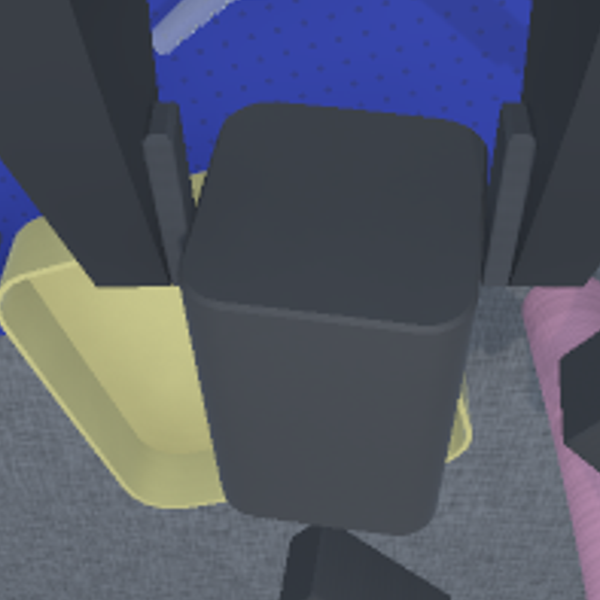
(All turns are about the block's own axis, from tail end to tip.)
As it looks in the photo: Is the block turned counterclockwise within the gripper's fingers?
No
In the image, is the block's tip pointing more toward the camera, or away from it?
Away
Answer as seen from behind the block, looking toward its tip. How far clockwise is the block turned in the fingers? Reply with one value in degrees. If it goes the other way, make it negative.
8
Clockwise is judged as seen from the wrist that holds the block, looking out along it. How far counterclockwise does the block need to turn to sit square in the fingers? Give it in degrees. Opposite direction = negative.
8
